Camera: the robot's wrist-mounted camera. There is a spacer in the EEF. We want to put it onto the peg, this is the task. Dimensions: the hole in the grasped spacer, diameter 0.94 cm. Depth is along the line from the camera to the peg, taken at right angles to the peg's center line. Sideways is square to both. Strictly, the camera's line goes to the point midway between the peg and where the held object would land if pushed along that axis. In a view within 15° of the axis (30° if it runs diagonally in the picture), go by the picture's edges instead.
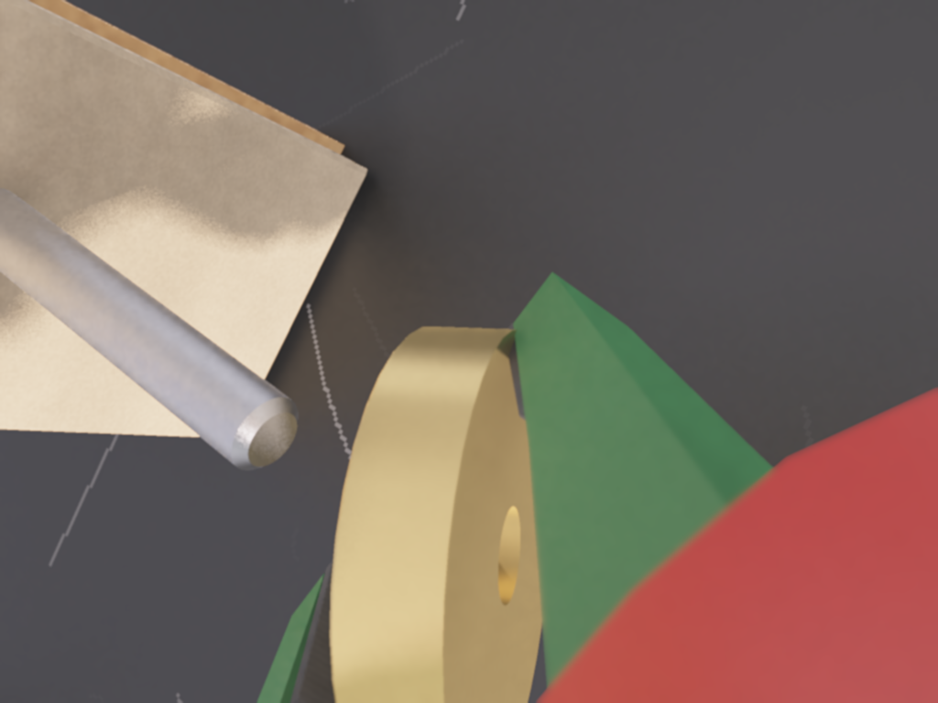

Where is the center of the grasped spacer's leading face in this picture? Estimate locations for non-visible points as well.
(419, 546)

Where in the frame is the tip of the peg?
(273, 439)

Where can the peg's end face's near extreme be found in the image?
(258, 428)

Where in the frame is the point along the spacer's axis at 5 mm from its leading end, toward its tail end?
(467, 551)

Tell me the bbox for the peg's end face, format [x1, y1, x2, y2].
[248, 412, 297, 466]

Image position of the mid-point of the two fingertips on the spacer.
(452, 473)

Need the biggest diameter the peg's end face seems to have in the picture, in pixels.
64

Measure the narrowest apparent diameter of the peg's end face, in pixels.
35

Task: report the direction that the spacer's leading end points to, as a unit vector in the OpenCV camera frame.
[-0.96, -0.04, 0.26]

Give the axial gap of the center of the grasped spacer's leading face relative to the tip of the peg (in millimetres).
18

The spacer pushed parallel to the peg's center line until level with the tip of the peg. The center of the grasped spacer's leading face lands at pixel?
(295, 450)

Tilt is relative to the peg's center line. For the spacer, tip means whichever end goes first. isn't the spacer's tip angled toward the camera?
yes

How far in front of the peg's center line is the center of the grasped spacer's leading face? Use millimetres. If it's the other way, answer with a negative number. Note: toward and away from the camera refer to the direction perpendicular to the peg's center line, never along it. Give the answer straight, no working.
-5

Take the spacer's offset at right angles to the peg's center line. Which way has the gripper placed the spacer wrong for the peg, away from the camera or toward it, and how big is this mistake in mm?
Away from the camera, 5 mm.

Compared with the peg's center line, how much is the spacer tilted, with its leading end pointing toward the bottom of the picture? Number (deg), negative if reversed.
29.9
